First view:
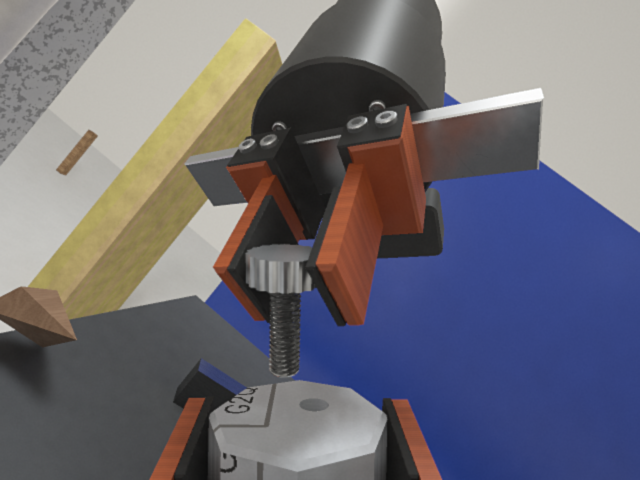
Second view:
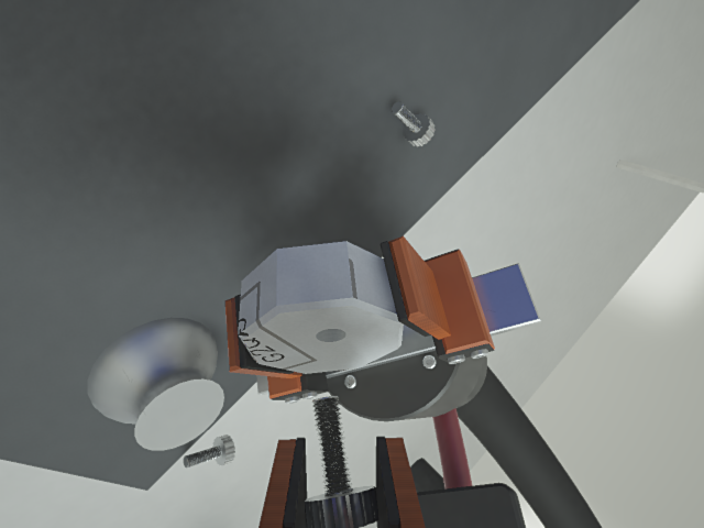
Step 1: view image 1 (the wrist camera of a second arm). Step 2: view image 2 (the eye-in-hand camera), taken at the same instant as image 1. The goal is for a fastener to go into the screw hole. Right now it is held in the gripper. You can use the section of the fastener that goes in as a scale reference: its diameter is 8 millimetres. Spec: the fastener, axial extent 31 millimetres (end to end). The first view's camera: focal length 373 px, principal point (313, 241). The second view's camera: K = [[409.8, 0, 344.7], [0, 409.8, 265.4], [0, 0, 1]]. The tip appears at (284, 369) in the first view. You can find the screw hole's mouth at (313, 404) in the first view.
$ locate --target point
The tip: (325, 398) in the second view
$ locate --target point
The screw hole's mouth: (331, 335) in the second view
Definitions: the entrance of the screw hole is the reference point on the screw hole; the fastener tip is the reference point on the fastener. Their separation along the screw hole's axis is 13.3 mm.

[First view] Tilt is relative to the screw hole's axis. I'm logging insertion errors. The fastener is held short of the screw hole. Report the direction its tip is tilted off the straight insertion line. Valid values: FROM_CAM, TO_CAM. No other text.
FROM_CAM
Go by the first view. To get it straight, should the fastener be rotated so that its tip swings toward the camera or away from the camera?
Toward the camera
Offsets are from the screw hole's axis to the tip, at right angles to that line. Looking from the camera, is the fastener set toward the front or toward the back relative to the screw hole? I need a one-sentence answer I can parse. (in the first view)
It is set toward the front.
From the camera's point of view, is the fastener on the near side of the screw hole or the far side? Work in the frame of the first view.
The near side.
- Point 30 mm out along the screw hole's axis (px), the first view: (316, 300)
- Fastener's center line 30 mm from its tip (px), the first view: (285, 257)
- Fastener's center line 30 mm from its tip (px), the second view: (342, 519)
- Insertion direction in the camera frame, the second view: [-0.08, -0.82, 0.57]
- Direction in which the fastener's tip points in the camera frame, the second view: [-0.17, -0.90, 0.41]
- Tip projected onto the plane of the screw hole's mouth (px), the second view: (322, 354)
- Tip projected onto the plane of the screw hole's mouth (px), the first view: (283, 421)
